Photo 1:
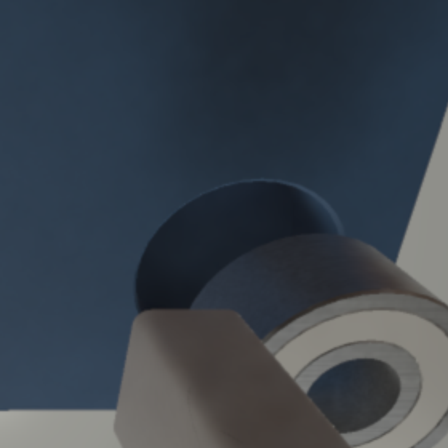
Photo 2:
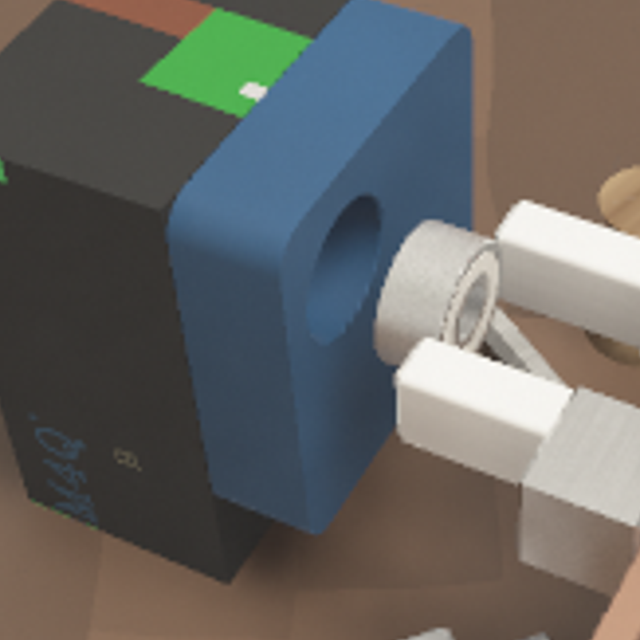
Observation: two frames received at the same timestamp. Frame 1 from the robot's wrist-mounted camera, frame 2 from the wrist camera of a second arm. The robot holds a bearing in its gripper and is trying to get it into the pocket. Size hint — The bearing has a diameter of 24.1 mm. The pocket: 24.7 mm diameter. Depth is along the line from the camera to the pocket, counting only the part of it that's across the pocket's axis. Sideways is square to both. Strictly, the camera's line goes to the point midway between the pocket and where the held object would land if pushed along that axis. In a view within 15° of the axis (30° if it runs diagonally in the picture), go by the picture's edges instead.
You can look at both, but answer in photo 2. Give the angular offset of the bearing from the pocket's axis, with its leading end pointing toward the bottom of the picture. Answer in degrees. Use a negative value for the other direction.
0
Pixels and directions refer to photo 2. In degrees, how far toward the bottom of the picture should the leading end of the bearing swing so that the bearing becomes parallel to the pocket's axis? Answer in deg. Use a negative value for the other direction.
0
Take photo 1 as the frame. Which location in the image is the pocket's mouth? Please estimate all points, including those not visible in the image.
(239, 274)
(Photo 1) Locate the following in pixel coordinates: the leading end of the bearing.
(291, 330)
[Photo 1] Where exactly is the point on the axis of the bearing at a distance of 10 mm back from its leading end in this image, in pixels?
(347, 391)
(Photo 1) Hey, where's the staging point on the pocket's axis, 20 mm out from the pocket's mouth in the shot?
(336, 380)
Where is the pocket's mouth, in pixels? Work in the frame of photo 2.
(346, 269)
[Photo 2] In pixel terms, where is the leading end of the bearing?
(410, 291)
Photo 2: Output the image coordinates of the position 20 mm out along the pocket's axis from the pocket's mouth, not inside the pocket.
(457, 307)
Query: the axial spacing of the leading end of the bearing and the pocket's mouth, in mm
11.7 mm
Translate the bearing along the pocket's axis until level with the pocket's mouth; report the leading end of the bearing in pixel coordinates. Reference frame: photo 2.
(346, 269)
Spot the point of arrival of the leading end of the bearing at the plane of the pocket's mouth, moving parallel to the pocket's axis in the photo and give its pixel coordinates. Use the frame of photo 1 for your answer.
(239, 274)
